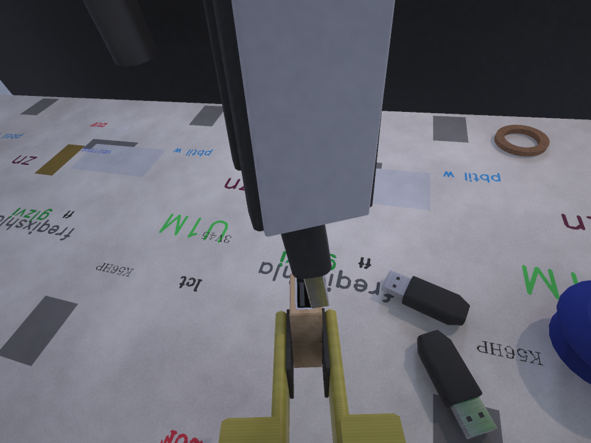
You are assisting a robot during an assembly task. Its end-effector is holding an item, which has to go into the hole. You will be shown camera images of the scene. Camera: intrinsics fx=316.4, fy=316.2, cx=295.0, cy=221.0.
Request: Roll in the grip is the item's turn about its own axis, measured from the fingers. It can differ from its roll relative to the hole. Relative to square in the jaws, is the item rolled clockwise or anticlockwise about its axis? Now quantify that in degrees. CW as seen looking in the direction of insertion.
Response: 15° clockwise
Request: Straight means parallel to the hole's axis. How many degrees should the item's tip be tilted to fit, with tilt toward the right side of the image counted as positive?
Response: -9°
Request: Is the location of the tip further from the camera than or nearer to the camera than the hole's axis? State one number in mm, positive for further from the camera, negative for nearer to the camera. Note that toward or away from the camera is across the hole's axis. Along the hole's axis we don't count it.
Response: -10
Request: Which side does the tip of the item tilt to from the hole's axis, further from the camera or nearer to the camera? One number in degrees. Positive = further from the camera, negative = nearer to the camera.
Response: 0
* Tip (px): (318, 289)
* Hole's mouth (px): (304, 291)
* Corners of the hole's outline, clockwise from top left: (296, 277), (311, 277), (313, 307), (297, 308)
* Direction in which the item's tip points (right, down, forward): [0.20, 0.80, 0.56]
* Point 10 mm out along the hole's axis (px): (303, 268)
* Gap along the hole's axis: 12 mm
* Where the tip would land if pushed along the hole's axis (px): (318, 318)
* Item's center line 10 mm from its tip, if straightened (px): (318, 261)
